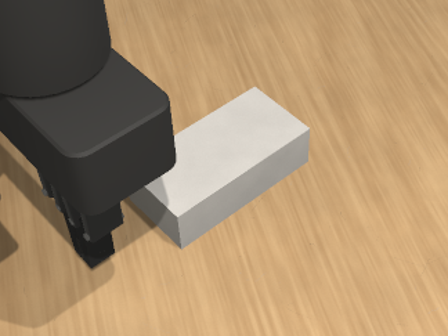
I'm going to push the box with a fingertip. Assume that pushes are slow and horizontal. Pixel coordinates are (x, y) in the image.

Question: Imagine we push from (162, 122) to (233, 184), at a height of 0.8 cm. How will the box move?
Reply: It slides along with almost no turn.
